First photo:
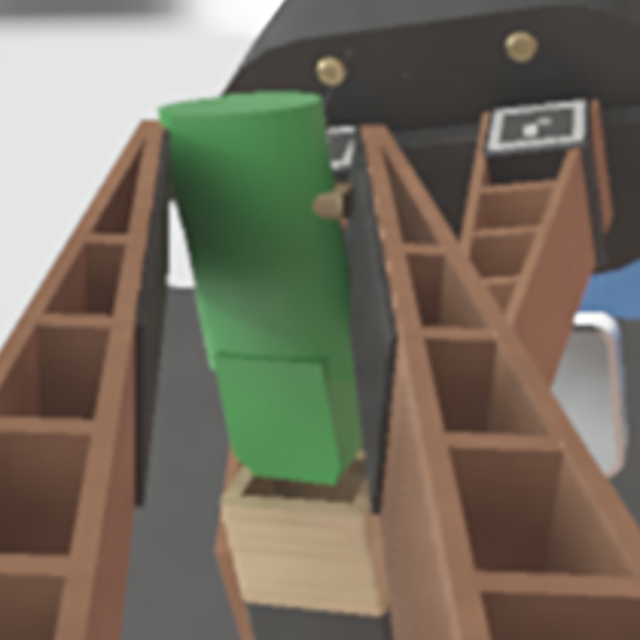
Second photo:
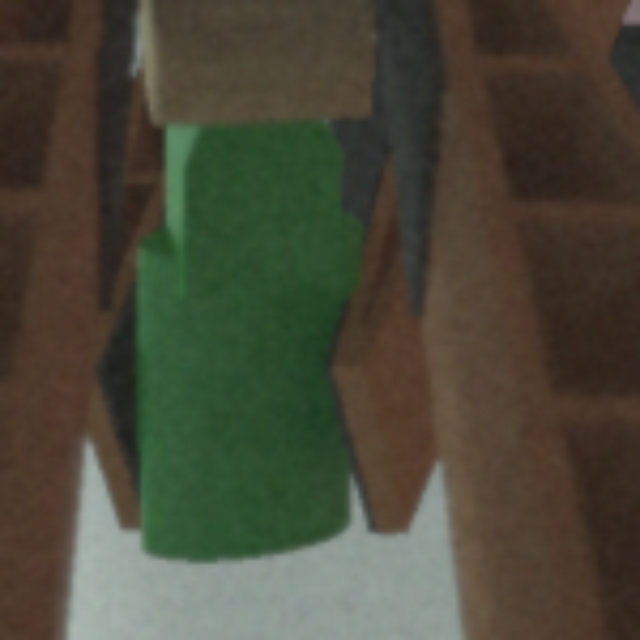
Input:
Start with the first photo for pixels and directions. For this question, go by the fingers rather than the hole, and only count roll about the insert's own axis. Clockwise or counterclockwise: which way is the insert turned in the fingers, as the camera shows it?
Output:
clockwise

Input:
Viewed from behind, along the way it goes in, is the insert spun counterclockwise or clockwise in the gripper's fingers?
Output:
clockwise

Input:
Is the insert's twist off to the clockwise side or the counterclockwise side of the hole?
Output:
clockwise

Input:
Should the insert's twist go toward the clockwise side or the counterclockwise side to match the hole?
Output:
counterclockwise

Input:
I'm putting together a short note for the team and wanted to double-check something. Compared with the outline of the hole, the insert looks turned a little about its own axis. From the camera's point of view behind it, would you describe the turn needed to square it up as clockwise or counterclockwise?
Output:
Counterclockwise

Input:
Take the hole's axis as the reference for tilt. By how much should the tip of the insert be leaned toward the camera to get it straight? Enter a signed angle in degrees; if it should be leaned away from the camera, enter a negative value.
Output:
-2.2°
